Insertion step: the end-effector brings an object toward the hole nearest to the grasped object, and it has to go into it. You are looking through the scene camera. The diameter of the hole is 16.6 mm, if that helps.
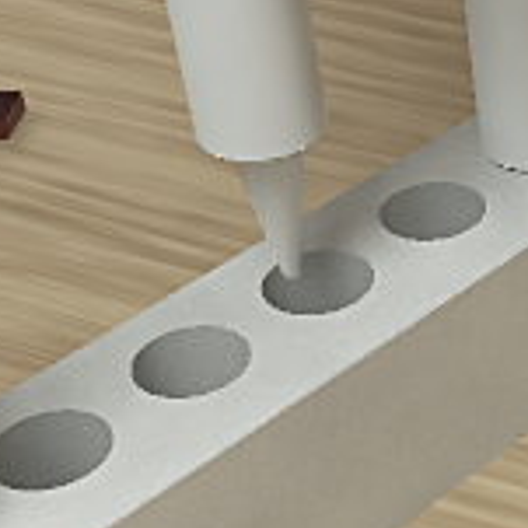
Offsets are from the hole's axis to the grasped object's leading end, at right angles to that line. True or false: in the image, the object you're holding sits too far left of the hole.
True
